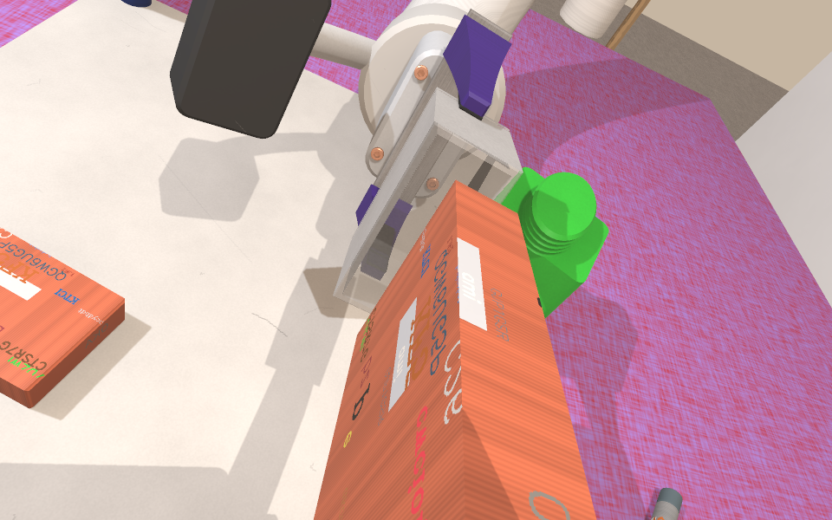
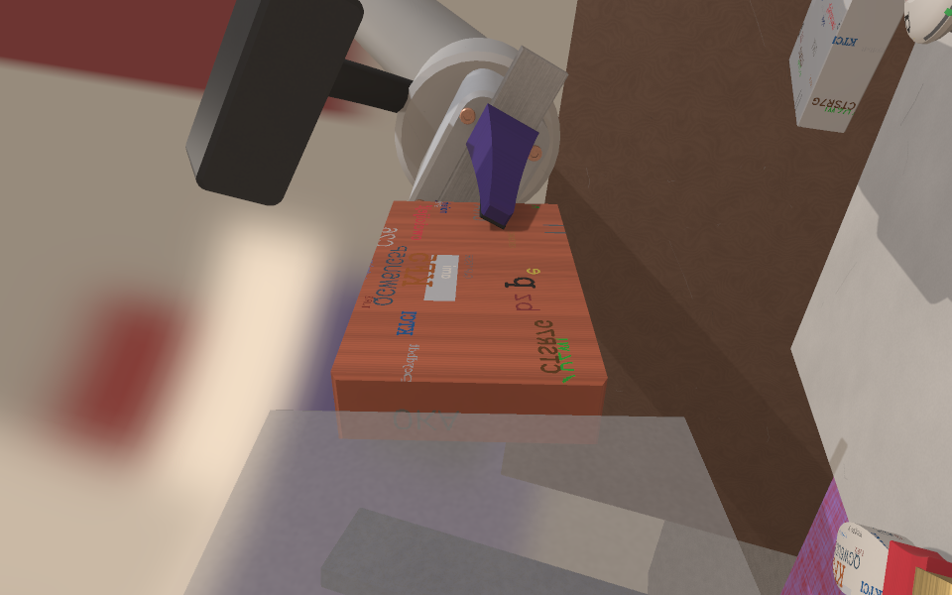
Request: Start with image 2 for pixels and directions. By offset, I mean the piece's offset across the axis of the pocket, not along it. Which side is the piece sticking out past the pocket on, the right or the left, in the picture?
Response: left

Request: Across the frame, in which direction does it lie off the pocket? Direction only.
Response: left

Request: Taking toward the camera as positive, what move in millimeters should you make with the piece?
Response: 2.6 mm

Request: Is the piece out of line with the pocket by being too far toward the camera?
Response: No

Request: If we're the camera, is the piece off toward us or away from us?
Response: away from us
